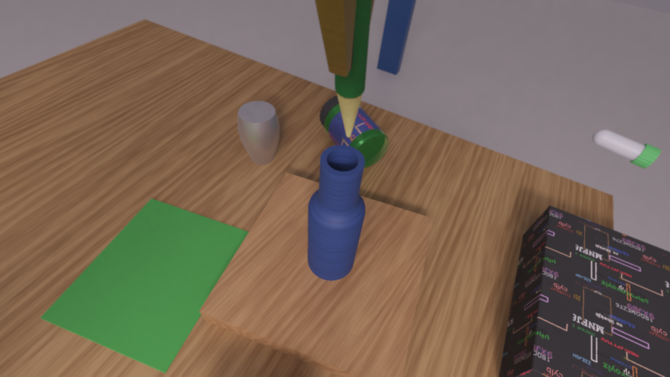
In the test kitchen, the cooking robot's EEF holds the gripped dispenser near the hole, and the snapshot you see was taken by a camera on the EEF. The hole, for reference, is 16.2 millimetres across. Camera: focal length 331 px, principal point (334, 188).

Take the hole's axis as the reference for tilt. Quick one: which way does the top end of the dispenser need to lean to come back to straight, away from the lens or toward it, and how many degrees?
Away from the lens, 10.7°

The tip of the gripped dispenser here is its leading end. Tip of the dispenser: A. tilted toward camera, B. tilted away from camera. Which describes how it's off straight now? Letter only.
B

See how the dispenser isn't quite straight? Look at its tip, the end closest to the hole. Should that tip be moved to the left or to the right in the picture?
Left

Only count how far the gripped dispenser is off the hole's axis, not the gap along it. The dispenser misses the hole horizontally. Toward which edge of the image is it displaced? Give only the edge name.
right
